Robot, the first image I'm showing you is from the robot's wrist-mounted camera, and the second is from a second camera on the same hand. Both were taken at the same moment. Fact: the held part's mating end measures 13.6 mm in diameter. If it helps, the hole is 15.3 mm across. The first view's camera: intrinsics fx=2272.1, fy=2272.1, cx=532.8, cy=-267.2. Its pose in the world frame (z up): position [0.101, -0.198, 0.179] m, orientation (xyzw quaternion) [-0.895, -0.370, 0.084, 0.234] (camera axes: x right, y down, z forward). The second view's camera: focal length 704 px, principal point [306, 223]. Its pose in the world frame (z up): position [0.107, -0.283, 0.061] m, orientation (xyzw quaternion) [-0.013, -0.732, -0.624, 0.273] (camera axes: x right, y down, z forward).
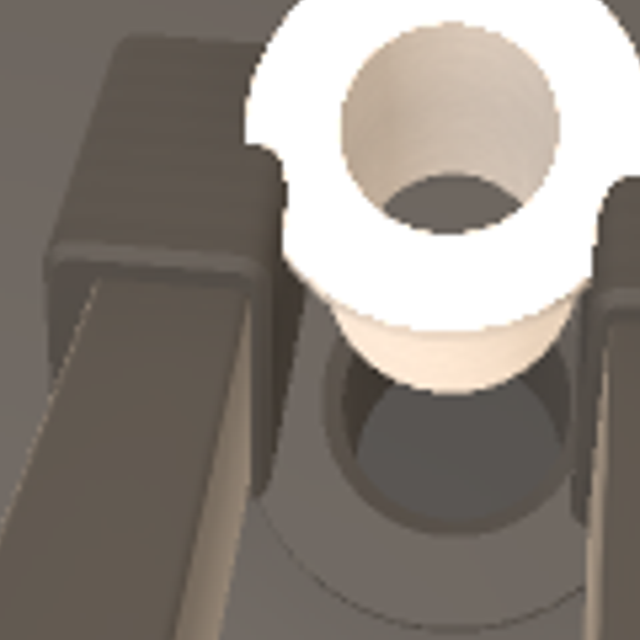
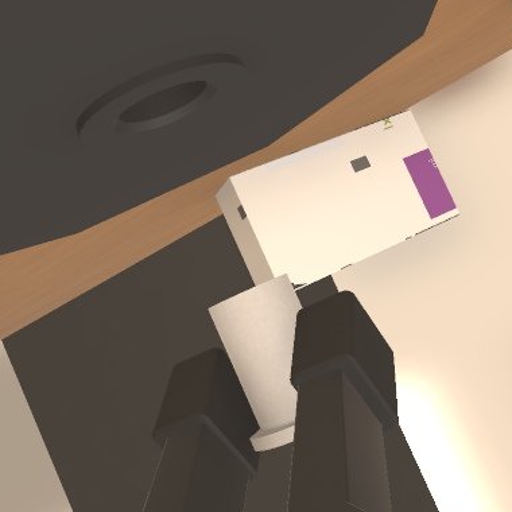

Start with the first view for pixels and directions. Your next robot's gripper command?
It's lined up and straight, so slide it straight in.
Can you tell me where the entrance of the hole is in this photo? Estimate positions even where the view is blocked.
[456, 395]
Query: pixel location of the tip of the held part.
[452, 263]
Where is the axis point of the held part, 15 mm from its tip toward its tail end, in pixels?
[450, 177]
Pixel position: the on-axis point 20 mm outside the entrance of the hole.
[454, 318]
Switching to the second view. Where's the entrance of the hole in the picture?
[166, 107]
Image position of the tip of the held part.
[247, 290]
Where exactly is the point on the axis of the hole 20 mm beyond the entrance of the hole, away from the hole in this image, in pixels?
[216, 220]
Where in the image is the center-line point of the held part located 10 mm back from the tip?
[273, 349]
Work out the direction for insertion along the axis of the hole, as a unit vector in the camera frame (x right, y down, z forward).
[-0.41, -0.91, 0.07]
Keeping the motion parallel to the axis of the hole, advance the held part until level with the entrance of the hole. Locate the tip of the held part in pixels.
[165, 107]
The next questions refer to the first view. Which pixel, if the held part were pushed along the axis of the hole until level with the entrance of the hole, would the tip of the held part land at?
[456, 398]
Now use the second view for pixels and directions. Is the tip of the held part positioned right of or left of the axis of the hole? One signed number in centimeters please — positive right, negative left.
-0.01
